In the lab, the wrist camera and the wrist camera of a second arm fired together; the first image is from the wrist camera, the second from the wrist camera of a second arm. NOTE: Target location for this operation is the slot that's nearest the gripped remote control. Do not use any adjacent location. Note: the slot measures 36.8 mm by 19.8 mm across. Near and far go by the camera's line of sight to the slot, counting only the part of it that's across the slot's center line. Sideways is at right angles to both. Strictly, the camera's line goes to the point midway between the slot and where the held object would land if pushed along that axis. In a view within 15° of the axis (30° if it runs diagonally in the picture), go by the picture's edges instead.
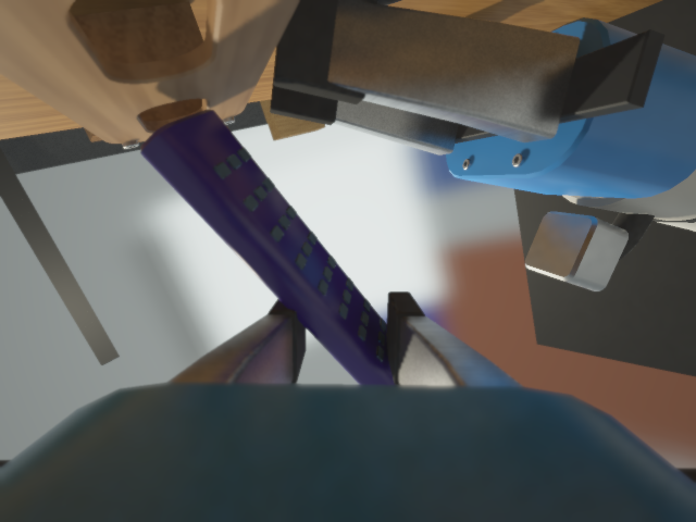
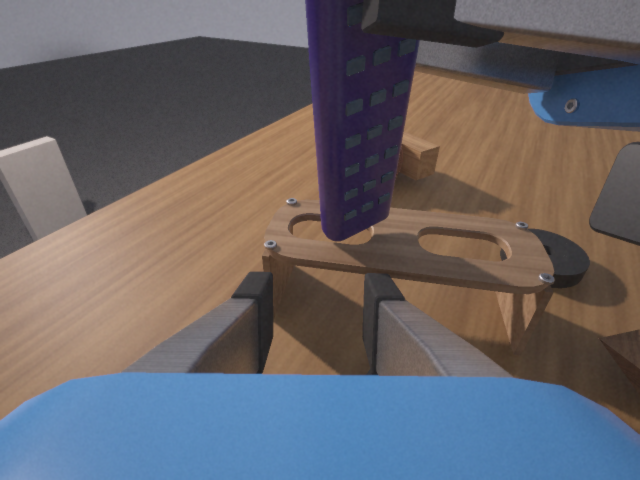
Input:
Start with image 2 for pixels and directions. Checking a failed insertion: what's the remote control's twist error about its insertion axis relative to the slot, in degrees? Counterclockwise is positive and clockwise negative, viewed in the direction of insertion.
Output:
40°
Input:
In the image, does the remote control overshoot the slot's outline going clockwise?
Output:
No.
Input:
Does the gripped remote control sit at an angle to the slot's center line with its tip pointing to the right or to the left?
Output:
right
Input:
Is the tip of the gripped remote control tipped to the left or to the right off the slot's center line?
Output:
right
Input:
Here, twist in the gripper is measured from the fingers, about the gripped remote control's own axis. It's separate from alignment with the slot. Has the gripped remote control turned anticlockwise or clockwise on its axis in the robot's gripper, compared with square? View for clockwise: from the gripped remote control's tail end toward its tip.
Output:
anticlockwise
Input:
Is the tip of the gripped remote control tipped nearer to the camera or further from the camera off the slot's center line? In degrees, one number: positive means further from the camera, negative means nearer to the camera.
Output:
20
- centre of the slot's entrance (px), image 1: [176, 117]
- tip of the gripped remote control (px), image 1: [177, 127]
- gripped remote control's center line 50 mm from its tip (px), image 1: [286, 251]
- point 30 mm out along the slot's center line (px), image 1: [213, 207]
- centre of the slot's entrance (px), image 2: [330, 227]
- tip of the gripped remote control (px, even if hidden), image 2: [355, 220]
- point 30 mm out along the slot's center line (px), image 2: [333, 164]
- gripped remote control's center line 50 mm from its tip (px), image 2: [360, 126]
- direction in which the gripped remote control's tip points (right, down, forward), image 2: [0.05, 0.56, 0.83]
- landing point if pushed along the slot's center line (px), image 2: [354, 229]
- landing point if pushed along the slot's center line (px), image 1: [170, 110]
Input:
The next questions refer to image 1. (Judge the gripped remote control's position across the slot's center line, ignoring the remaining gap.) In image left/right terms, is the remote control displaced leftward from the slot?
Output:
Yes
